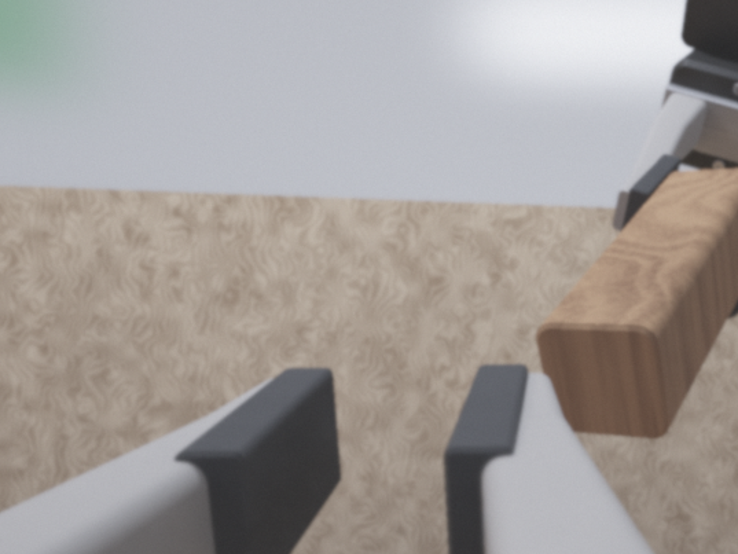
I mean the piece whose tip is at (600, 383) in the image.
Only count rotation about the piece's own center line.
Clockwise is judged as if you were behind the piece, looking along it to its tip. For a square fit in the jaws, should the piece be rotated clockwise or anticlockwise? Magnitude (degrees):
19.4 degrees anticlockwise
